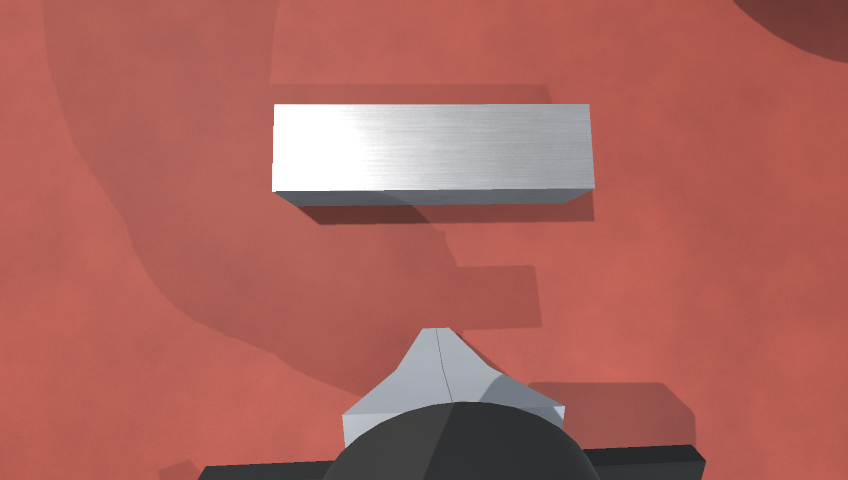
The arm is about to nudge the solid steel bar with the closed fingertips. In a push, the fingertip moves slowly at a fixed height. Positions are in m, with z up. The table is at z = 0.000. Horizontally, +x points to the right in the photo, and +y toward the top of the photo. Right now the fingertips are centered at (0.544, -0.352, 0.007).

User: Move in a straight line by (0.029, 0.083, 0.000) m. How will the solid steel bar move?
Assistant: It slides, and turns counterclockwise by about 20° (seen from above).
